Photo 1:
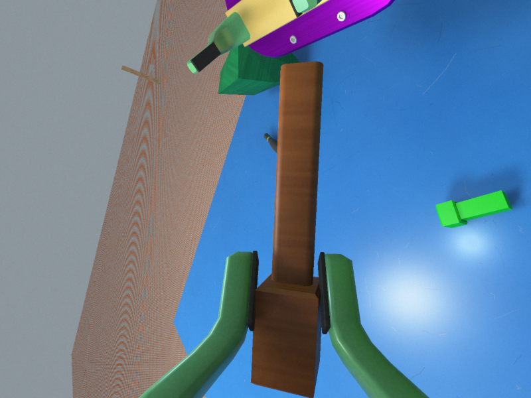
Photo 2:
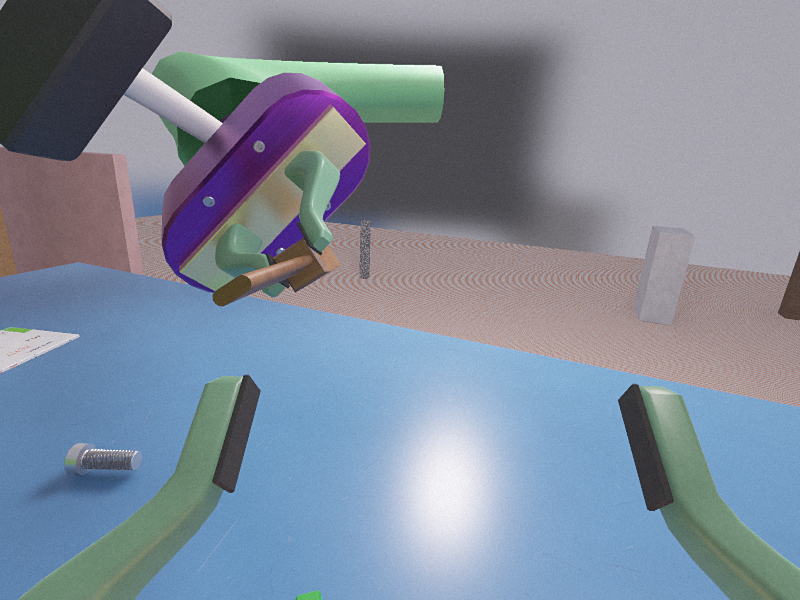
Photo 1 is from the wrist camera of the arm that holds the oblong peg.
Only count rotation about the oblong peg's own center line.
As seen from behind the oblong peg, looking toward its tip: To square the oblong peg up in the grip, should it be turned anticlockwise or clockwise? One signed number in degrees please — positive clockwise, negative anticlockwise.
+12.3
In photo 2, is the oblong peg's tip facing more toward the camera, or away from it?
toward
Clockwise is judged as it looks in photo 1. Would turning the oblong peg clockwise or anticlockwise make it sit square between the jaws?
clockwise
